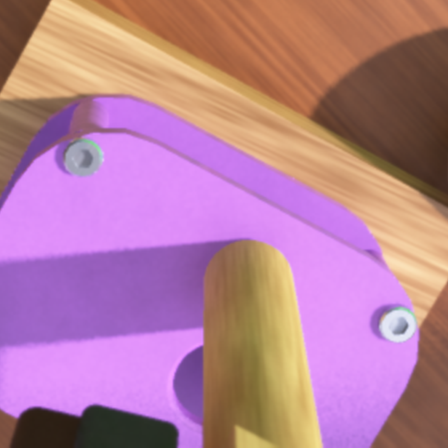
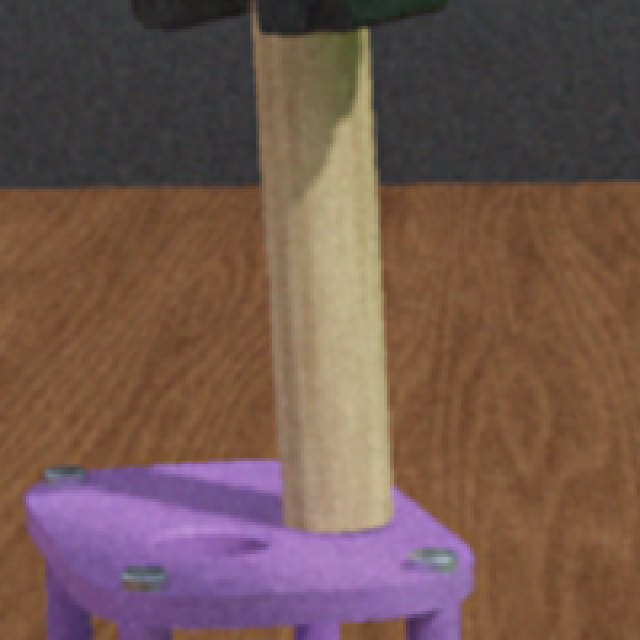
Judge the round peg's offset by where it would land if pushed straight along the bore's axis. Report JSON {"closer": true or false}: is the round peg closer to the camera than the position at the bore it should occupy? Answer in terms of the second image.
{"closer": false}
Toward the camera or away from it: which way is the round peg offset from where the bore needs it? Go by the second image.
Away
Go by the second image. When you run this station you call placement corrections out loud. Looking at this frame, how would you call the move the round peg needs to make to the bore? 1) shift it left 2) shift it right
1
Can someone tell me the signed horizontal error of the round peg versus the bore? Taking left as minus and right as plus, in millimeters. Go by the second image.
+12.7 mm
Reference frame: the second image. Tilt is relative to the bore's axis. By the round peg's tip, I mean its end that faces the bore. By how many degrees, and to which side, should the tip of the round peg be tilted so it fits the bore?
3° to the left
